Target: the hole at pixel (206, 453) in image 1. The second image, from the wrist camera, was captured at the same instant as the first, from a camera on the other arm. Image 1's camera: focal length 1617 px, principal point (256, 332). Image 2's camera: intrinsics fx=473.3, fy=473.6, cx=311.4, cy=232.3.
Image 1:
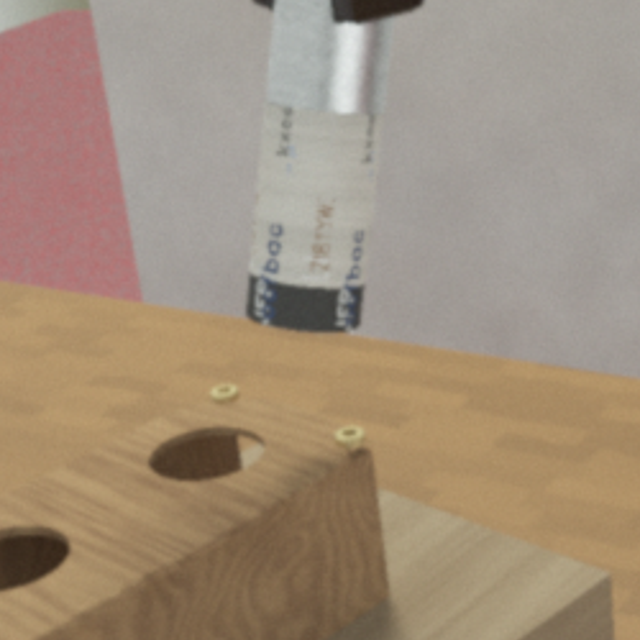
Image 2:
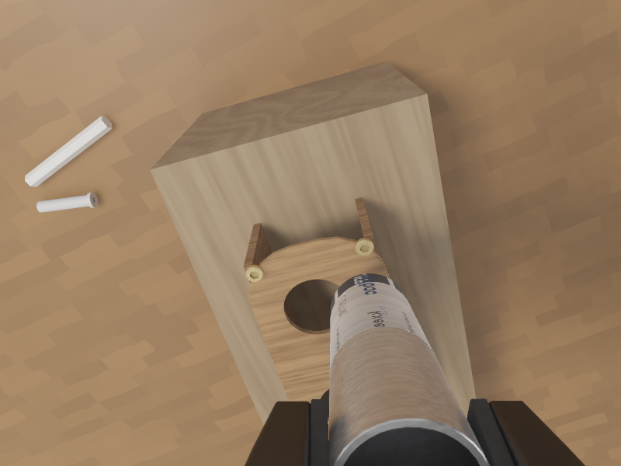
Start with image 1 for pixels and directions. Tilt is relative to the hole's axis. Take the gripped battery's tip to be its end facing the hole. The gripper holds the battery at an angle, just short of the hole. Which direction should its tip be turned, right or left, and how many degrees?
Right, 14 degrees

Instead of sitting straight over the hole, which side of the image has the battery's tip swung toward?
Left

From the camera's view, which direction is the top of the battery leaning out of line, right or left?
Right

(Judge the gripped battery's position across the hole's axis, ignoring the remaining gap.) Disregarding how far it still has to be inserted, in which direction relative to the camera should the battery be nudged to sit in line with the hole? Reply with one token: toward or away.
away

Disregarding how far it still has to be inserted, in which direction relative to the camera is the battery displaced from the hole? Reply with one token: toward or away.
toward

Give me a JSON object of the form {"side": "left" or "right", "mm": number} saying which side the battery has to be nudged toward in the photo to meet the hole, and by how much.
{"side": "left", "mm": 21.4}

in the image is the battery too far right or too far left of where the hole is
too far right

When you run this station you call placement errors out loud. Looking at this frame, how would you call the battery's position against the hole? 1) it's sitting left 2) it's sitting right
2

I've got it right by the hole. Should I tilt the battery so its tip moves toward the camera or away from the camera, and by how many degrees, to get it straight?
Tip away from the camera, 9°
